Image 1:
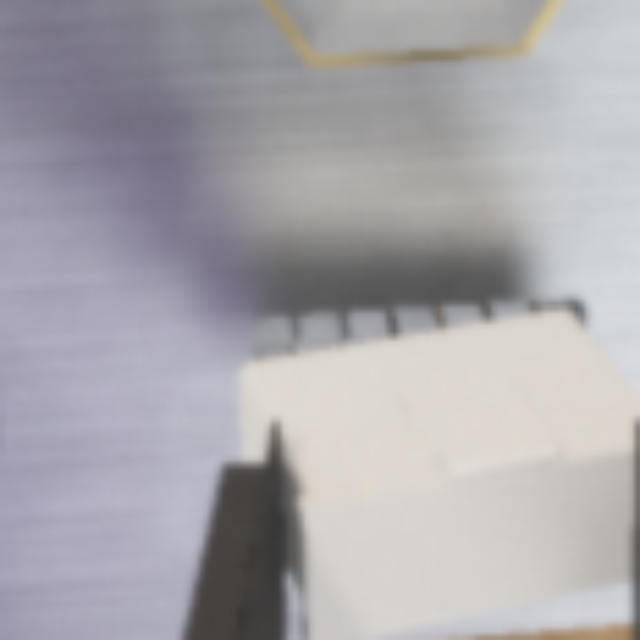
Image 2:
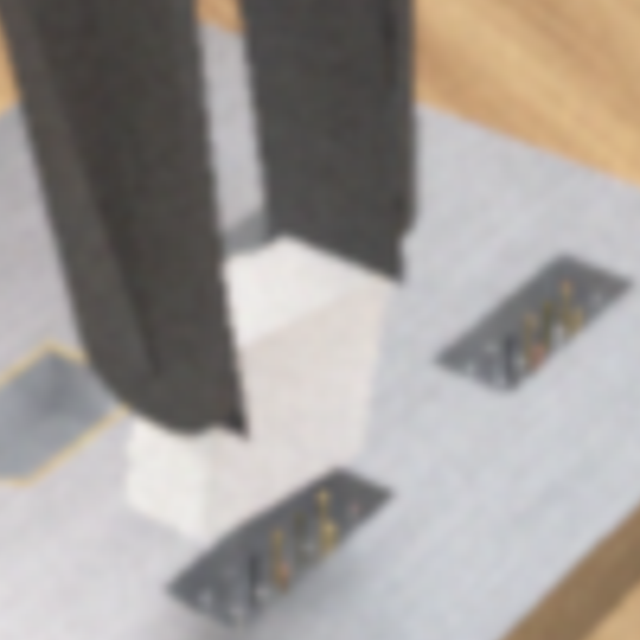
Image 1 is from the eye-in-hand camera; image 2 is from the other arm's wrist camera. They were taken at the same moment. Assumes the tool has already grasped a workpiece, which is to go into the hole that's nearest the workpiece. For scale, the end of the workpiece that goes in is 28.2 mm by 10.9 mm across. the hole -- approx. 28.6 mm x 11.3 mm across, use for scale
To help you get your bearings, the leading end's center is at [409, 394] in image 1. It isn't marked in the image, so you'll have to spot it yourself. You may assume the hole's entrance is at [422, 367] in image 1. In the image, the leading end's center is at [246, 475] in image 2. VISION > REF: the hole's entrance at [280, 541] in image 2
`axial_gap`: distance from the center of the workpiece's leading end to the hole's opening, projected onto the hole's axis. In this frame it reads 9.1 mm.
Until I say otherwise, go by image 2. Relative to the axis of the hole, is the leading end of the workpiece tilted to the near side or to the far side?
near side
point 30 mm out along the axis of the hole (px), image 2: [278, 312]
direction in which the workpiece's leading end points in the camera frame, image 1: [-0.33, -0.34, 0.88]
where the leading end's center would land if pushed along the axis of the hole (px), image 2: [248, 541]
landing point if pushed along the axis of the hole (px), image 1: [397, 340]
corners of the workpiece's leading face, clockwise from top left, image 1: [237, 363], [572, 306], [569, 422], [242, 483]
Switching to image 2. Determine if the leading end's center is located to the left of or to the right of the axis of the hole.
left
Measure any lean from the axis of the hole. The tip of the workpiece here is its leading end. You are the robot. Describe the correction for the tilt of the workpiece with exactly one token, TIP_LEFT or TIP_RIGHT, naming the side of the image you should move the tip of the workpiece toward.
TIP_RIGHT
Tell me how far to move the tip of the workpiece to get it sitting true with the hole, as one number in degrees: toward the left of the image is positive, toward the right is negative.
-8°
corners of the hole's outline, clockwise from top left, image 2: [156, 590], [317, 455], [400, 493], [240, 633]
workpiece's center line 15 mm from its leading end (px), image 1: [471, 490]
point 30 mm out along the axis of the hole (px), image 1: [472, 567]
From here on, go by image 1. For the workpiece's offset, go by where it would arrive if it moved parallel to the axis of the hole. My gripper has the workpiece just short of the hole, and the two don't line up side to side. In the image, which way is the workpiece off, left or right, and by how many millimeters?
Left, 2 mm
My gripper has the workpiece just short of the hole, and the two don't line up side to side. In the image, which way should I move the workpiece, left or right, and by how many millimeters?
Right, 2 mm
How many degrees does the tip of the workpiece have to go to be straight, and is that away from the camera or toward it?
3°, away from the camera
